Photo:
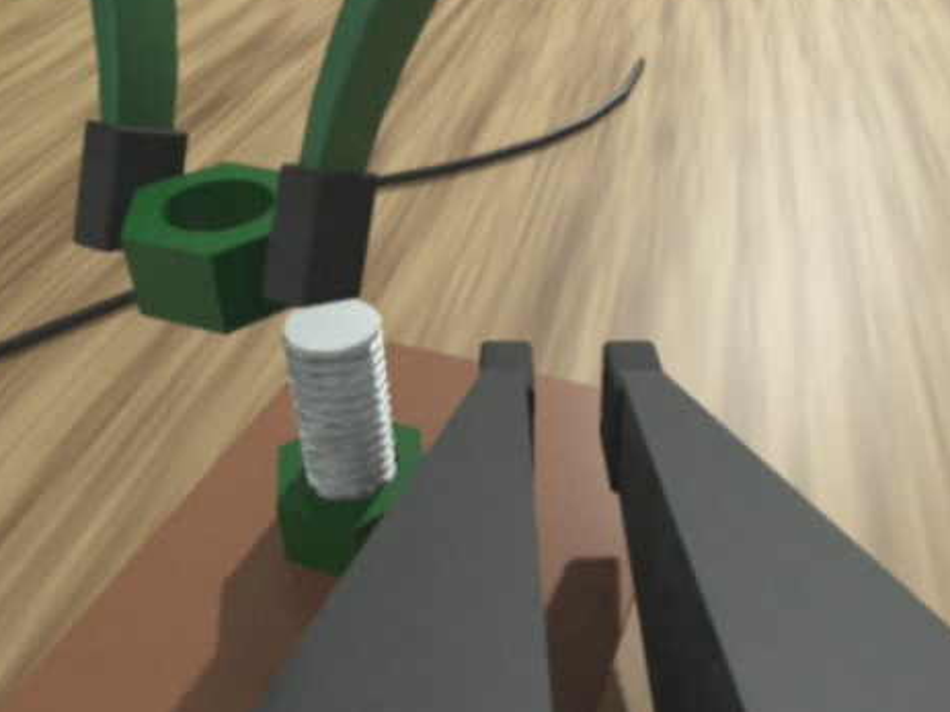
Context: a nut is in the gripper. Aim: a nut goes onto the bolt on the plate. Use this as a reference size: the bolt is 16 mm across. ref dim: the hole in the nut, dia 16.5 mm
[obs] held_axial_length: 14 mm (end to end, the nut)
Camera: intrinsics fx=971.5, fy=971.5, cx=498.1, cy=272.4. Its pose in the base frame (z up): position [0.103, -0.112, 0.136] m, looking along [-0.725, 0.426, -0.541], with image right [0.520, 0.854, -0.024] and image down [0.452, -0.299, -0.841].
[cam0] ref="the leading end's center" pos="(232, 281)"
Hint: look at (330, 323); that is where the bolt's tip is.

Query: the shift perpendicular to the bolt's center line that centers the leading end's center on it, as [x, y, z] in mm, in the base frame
[8.9, 11.6, 0.0]
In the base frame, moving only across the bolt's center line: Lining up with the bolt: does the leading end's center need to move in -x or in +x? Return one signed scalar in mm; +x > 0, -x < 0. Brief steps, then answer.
Move right ≈ 13.6 mm, along [0.26, 0.96, 0.00]
Move away from the camera ≈ -5.5 mm, along [-0.96, 0.26, 0.00]
x: 13.6 × 0.26 + -5.5 × -0.96 = 8.8 mm
Answer: 8.8
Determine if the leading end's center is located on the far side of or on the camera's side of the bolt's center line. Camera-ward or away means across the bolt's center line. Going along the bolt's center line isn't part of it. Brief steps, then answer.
Leading end at (232, 281), bolt at (330, 323)
Gap along the axis ≈ 7.3 mm
Pushed straight on, it lands at (240, 319)
Its miss has a component of 19.6 px away from the camera
Scale that way ≈ 3.55 px/mm
Offset = 19.6 / 3.55 = 5.5 mm
Answer: far side
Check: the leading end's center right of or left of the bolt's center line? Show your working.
Leading end at (232, 281), bolt at (330, 323)
Gap along the axis ≈ 7.3 mm
Pushed straight on, it lands at (240, 319)
Its miss has a component of 87.6 px left
Scale that way ≈ 6.46 px/mm
Offset = 87.6 / 6.46 = 13.6 mm
Answer: left
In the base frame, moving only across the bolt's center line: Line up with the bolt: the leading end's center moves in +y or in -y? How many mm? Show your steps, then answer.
Move right ≈ 13.6 mm, along [0.26, 0.96, 0.00]
Move away from the camera ≈ -5.5 mm, along [-0.96, 0.26, 0.00]
y: 13.6 × 0.96 + -5.5 × 0.26 = 11.6 mm
Answer: +y, 11.6 mm
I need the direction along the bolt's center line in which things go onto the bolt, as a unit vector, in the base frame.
[0.00, 0.00, -1.00]
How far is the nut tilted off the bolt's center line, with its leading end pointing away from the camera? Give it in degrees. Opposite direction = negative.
0
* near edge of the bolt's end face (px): (336, 349)
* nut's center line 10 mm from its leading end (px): (222, 225)
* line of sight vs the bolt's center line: 55 deg
